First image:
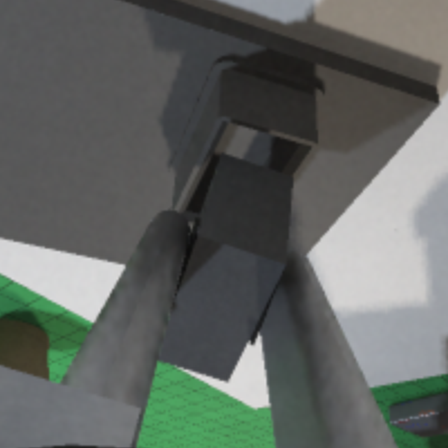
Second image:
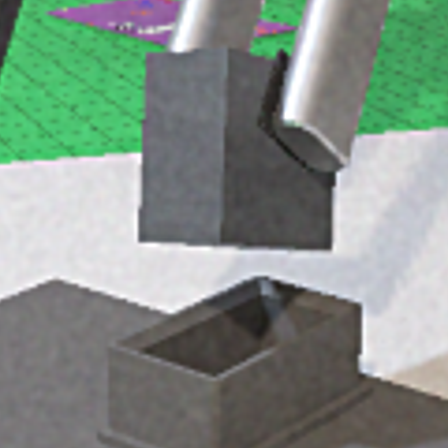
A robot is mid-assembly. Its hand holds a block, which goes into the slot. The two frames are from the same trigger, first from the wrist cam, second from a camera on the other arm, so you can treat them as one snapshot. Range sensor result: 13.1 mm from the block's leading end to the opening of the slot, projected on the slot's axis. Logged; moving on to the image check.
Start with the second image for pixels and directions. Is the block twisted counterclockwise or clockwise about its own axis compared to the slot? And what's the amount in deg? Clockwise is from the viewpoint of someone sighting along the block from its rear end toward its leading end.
Counterclockwise, 4 degrees

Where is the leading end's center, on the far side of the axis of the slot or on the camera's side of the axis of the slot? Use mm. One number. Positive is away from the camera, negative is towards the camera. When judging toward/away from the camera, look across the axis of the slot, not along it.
1.7

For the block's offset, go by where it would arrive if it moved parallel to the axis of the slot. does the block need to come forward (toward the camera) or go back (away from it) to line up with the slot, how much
forward, 1.7 mm

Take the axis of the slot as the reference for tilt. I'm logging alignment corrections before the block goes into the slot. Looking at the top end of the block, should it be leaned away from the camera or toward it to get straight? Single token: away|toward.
toward

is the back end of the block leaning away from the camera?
yes
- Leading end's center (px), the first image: [233, 225]
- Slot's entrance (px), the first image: [238, 185]
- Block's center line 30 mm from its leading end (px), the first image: [215, 312]
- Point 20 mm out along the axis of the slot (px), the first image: [234, 254]
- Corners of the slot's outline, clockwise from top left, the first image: [228, 129], [301, 149], [245, 231], [184, 216]
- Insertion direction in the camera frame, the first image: [0.05, -0.85, 0.52]
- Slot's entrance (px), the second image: [238, 323]
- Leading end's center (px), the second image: [238, 247]
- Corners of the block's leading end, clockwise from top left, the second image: [137, 242], [220, 243], [332, 252], [254, 250]
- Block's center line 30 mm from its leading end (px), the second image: [245, 70]
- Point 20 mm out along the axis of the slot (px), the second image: [238, 211]
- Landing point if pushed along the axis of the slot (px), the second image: [238, 319]
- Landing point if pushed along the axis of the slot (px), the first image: [235, 181]
